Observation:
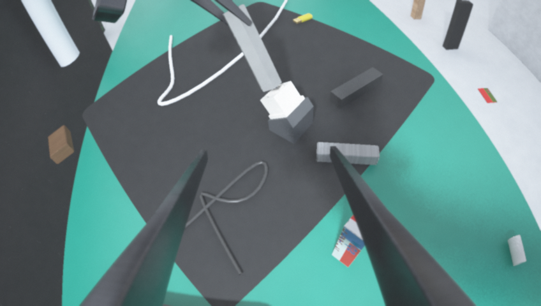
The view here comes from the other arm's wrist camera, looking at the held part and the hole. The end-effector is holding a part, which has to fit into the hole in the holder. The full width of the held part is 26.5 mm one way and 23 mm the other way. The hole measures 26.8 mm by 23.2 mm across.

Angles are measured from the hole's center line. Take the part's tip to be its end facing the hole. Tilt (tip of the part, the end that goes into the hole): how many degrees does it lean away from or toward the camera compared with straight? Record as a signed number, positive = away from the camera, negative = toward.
8°
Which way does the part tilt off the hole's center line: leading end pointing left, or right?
left
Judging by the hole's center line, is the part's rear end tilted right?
yes
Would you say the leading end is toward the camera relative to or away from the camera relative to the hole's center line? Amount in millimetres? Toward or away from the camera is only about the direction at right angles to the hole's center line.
Hard to tell from this view: somewhere between 4.0 mm toward and 17.0 mm away. I'd look again from closer, or from another side.
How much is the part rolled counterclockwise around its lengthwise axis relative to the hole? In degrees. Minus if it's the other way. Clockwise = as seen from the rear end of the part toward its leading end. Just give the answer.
0
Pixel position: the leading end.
x=271, y=85
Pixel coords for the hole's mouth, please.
x=275, y=90
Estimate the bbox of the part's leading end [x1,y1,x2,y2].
[261, 79, 281, 91]
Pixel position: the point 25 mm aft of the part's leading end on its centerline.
x=261, y=66
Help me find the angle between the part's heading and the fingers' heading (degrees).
25°
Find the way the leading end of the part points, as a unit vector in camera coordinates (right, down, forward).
[0.41, 0.74, 0.54]
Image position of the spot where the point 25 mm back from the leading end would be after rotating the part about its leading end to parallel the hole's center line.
x=258, y=67
